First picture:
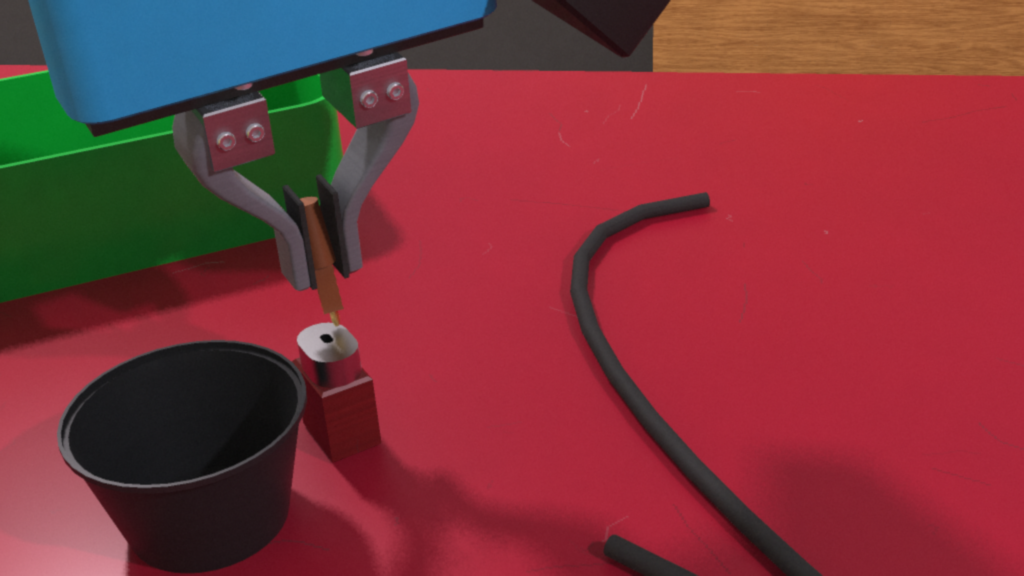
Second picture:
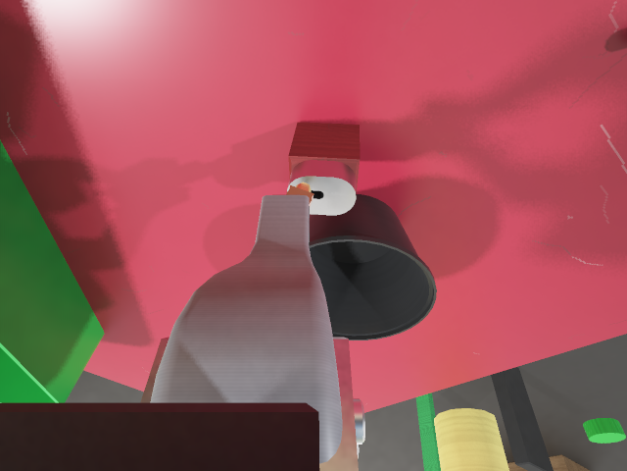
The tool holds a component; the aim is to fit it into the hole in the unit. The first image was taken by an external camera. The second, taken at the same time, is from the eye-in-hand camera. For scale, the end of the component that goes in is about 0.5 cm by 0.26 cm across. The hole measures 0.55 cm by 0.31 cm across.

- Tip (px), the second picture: (305, 184)
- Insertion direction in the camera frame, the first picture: [0.06, 0.86, 0.51]
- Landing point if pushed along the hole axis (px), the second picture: (306, 181)
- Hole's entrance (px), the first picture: (326, 338)
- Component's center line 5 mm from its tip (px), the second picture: (301, 194)

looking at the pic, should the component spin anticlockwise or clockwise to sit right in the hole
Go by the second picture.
anticlockwise

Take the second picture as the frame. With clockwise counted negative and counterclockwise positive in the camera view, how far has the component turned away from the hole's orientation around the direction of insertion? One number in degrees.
-14°
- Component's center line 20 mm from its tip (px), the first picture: (321, 265)

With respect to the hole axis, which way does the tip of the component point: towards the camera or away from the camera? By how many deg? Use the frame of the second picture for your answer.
4 degrees towards

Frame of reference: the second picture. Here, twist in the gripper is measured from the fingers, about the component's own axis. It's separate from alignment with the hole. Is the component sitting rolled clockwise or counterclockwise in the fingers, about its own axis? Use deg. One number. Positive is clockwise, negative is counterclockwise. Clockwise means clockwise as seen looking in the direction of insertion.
14
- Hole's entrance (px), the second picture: (315, 194)

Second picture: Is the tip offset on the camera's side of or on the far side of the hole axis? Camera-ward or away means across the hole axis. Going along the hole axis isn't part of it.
Camera's side
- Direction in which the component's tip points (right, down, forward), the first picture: [0.17, 0.90, 0.40]
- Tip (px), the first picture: (336, 324)

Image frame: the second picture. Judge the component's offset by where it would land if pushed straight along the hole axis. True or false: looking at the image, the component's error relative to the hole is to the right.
False

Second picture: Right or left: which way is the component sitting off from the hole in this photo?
left
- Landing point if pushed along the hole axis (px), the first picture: (337, 328)
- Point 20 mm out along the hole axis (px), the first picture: (317, 282)

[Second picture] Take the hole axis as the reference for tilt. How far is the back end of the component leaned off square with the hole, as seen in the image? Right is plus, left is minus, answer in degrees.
-9°

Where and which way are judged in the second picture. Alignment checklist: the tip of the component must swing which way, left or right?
left

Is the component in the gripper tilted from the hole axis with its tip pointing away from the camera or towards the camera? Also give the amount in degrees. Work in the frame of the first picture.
8 degrees towards
